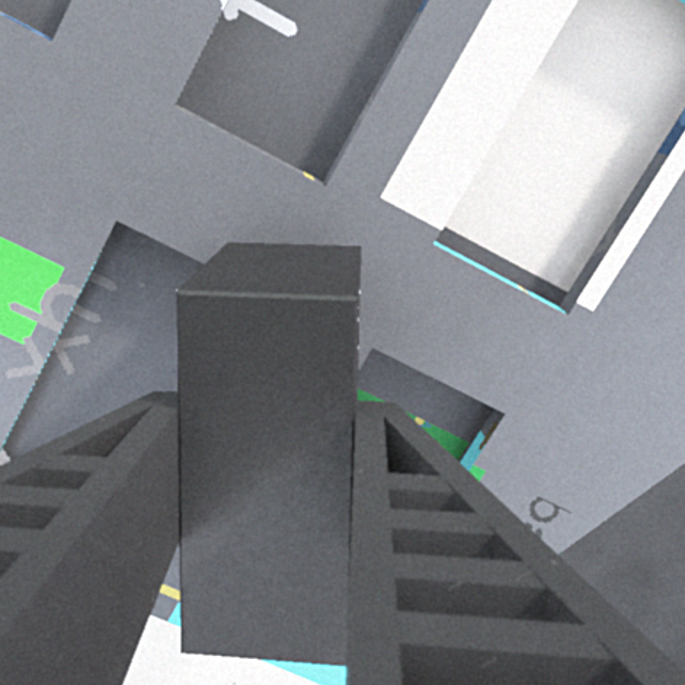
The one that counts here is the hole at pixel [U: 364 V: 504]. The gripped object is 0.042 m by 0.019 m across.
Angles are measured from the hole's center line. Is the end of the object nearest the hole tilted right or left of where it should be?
right
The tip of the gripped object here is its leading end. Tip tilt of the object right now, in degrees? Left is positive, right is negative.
-8.0°
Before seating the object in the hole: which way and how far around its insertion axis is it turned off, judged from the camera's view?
counterclockwise 27.9°
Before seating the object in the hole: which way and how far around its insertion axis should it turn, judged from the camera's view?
clockwise 27.9°
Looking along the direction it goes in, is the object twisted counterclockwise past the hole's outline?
Yes.
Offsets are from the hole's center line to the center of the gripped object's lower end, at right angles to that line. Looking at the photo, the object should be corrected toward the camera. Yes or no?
No
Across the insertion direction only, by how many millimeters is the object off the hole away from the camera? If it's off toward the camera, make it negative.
-24.0 mm
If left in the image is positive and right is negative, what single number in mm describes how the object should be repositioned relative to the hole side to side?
-6.6 mm
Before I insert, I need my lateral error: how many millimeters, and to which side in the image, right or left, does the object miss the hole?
6.6 mm, left
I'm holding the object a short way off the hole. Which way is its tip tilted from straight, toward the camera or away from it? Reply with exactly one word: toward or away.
away
